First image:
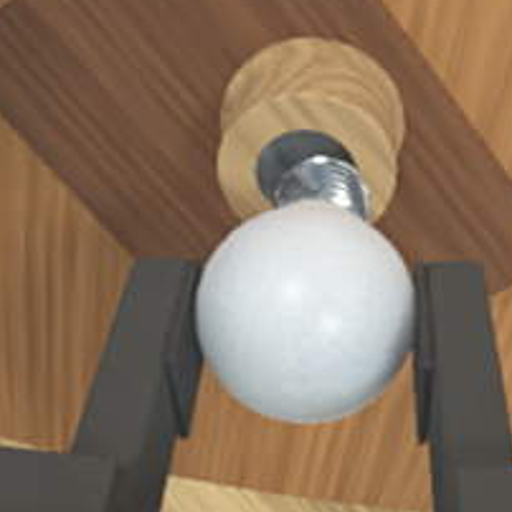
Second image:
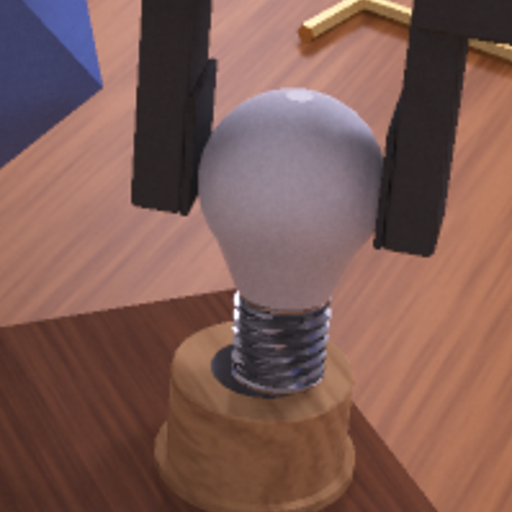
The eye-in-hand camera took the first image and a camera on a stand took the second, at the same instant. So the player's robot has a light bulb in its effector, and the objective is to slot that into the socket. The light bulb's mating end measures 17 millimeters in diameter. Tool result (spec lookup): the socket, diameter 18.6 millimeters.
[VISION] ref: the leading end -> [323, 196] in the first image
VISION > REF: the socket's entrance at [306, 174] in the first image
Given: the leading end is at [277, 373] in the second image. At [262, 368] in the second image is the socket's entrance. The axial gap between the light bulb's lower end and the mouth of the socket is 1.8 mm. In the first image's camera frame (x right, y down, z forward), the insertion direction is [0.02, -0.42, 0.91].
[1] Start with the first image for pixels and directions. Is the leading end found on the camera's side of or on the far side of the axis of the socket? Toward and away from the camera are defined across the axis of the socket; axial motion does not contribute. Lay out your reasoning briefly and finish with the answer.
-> The first image: leading end at [323, 196], socket at [306, 174]
The second image: leading end at [277, 373], socket at [262, 368]
Let g be the gap along the axis, d the offset away from the first image's camera, and s the offset to the right in the first image
s ≈ 3.5 mm
In the first image it looks 3.6 mm out along the axis: 0.53 g + 0.85 d - 0.02 s = 3.6
In the second image it looks -0.7 mm out along the axis: 0.83 g - 0.54 d - 0.14 s = -0.7
Solving: g = 1.8 mm, d = 3.2 mm
Answer: far side
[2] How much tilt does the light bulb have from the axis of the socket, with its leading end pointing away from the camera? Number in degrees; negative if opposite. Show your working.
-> If it were straight, the light bulb would be seen about 33° from end-on
It's seen about 28° from end-on
Its tail end leans 33 - 28 = 5° towards the camera, so its leading end points away from the camera
Answer: 5
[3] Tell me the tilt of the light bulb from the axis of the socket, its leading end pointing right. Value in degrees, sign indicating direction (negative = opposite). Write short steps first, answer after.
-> Leading end at [323, 196]
50 mm back along its center line: [297, 371]
If it were straight, that would be at [307, 396]
The difference has a component of 12.3 px left
At about 7.47 px/mm, that's 12.3 / 7.47 = 1.6 mm
Its tail end leans asin(1.6 / 50) = 2° that way, so its leading end points right
Answer: 2
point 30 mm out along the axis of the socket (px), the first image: [294, 277]
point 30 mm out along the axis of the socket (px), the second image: [275, 223]
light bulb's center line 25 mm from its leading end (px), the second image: [287, 245]
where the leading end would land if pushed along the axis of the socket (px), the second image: [276, 382]
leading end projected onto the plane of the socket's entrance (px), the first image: [324, 191]
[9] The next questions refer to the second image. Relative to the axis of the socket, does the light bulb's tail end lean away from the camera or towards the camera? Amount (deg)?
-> away, 5°
